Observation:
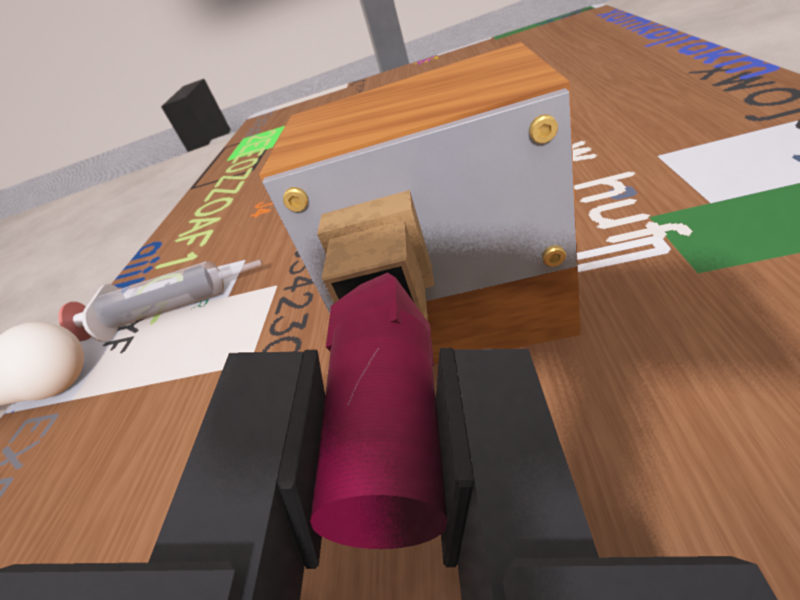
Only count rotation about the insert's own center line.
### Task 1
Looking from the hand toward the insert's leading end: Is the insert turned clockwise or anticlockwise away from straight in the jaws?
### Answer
anticlockwise
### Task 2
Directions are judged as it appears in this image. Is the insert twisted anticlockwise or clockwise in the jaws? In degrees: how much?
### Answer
anticlockwise, 29°
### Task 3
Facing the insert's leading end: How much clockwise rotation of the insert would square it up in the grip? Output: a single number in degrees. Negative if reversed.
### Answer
-29
